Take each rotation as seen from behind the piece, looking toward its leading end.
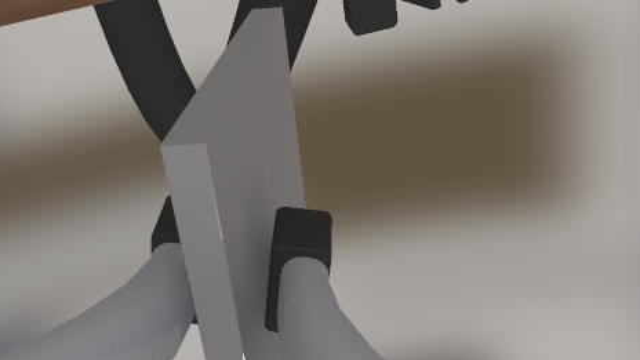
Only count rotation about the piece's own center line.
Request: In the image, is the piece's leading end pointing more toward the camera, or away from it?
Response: Away
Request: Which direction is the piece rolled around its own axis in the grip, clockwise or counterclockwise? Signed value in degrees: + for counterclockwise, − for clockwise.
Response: +12
